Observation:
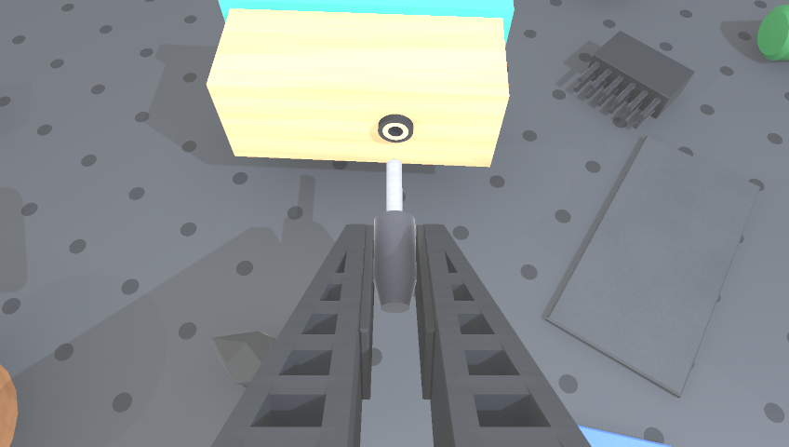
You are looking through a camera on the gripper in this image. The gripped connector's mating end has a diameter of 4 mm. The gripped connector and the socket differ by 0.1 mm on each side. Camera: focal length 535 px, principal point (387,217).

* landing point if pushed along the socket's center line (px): (396,130)
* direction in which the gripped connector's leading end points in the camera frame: [0.00, -0.86, 0.51]
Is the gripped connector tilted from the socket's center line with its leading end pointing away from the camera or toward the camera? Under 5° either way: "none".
none
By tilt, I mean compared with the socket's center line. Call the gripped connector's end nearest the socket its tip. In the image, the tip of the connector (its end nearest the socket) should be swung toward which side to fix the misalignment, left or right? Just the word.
right
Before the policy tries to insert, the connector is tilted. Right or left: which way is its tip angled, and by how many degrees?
Left, 3 degrees
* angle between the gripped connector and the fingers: 29°
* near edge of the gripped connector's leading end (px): (394,158)
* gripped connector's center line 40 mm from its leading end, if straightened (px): (385,305)
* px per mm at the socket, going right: 3.6
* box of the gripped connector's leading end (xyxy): [388, 158, 399, 165]
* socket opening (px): (395,131)
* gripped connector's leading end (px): (394,162)
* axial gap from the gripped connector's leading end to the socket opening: 11 mm
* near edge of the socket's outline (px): (395,126)
